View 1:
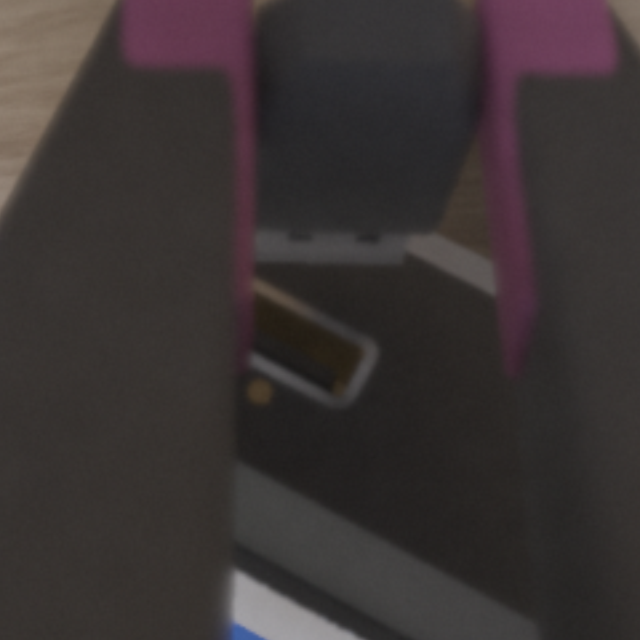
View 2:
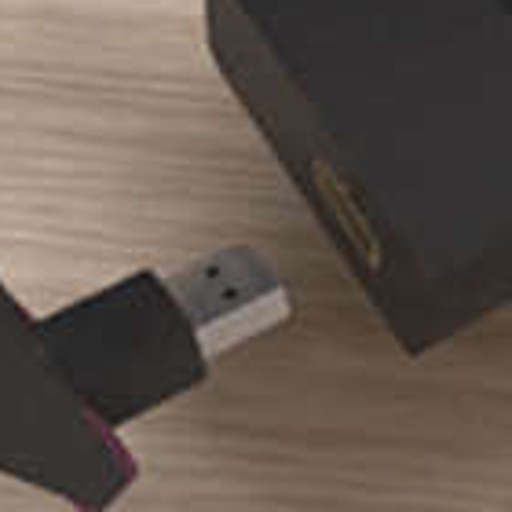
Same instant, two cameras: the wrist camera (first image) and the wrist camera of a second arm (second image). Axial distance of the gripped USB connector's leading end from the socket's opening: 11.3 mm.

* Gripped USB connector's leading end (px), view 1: (328, 237)
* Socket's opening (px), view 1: (289, 340)
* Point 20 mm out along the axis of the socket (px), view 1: (301, 254)
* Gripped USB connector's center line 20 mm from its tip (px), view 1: (351, 135)
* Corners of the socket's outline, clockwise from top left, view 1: (239, 282), (368, 350), (340, 400), (210, 330)
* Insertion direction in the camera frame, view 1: [-0.03, 0.42, 0.91]
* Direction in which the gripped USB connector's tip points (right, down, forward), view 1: [-0.05, 0.40, 0.91]
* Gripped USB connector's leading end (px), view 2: (267, 276)
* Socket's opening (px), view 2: (347, 212)
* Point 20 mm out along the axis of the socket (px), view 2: (202, 289)
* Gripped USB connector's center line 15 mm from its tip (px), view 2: (156, 332)
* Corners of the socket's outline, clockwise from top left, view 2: (321, 163), (375, 242), (373, 262), (320, 183)
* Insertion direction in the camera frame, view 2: [0.85, -0.39, 0.36]
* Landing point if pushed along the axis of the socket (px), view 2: (345, 234)
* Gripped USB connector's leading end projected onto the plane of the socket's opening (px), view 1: (319, 286)

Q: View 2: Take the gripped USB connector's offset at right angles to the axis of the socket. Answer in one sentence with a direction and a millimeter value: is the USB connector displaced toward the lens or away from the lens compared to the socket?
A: It is displaced 5.1 mm away from the lens.

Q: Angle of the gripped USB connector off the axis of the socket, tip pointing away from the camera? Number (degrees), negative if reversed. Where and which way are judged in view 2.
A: 0

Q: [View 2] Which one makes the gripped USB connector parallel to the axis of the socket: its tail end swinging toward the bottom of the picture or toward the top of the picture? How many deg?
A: 1° down

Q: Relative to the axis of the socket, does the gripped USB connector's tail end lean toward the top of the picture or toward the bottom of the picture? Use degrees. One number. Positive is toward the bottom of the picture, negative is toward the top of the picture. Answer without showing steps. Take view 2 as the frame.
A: -1

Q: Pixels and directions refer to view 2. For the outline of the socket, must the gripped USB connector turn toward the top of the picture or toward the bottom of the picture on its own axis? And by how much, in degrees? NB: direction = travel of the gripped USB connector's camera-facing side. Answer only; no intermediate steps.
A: 28° down

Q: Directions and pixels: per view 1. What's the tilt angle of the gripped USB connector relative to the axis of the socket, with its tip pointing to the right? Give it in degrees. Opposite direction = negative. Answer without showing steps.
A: -1

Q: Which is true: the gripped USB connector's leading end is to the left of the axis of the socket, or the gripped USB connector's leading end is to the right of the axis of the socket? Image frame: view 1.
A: Right
